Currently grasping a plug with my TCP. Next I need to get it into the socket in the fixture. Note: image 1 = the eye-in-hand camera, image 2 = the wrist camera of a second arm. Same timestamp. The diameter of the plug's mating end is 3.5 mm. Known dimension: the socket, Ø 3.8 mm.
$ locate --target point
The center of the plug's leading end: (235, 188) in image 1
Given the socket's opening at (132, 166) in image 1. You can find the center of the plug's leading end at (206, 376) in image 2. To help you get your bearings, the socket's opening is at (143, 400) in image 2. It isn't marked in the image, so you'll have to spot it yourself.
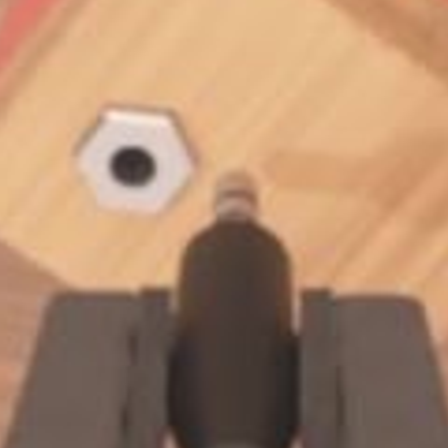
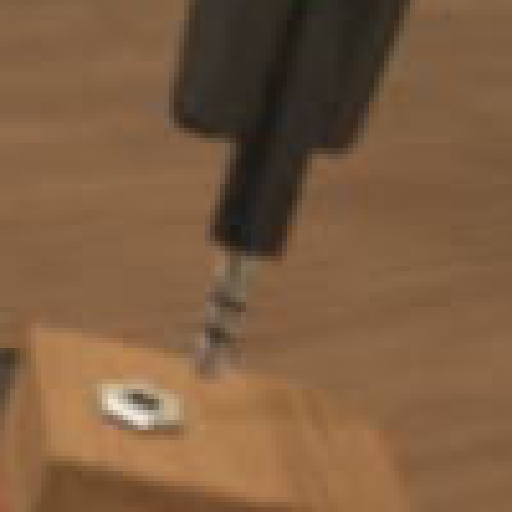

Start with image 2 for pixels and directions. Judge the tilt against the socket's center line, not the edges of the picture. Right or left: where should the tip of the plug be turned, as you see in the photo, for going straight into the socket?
left

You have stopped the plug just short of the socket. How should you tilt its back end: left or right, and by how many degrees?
Right, 2°

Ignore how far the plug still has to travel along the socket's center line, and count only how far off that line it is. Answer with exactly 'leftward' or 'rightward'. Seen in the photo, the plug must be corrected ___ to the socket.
leftward

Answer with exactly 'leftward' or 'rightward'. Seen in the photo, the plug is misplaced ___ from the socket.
rightward

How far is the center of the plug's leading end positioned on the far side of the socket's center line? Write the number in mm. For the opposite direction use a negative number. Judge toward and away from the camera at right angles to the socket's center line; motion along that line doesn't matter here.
6.0

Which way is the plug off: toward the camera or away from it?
Away from the camera, 6.0 mm.

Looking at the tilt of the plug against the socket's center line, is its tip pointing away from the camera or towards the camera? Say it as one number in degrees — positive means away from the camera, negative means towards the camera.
-8

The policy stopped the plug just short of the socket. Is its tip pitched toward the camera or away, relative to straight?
Its tip is pitched toward the camera.
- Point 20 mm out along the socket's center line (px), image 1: (95, 315)
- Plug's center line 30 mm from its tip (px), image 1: (234, 388)
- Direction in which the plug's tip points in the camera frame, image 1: [-0.03, -0.23, 0.97]
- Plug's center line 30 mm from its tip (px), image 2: (287, 95)
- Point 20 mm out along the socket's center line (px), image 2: (201, 219)
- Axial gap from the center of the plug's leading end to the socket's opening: 2.3 mm
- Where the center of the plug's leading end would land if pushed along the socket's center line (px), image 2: (200, 396)
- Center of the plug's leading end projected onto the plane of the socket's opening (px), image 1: (237, 172)

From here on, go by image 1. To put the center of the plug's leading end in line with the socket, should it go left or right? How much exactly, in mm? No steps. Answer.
Left, 7.9 mm

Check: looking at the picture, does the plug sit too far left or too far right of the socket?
Too far right
